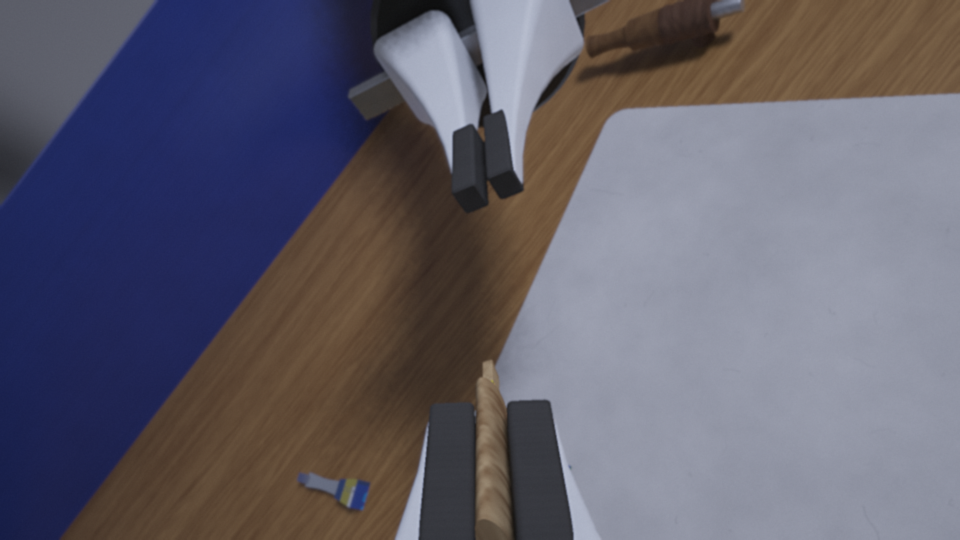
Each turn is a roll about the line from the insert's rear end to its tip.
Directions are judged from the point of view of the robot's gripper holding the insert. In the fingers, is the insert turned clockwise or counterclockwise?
Counterclockwise
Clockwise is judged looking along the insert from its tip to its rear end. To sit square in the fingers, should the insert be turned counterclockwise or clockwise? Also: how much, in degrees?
Counterclockwise, 17°
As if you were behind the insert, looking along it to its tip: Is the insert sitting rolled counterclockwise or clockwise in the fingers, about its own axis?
Counterclockwise
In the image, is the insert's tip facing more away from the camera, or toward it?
Away
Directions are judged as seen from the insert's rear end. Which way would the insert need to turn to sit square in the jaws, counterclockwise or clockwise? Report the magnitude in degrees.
Clockwise, 17°
